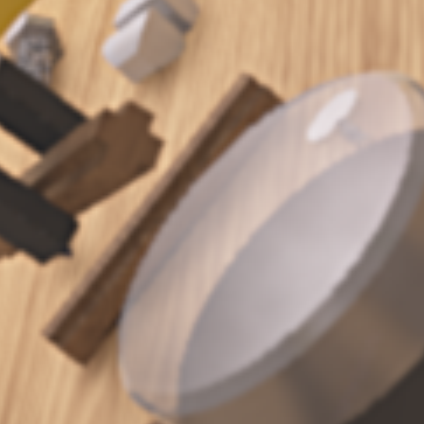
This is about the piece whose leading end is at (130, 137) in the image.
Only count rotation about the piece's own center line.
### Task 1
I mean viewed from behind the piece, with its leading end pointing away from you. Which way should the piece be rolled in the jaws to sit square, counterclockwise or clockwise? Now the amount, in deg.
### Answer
Counterclockwise, 7°
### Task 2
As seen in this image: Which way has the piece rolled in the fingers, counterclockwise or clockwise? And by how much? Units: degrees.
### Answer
Counterclockwise, 7°
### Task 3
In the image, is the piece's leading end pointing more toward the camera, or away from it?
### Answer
Toward
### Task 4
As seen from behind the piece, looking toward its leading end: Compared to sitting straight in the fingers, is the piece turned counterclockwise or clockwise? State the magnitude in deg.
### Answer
Clockwise, 7°
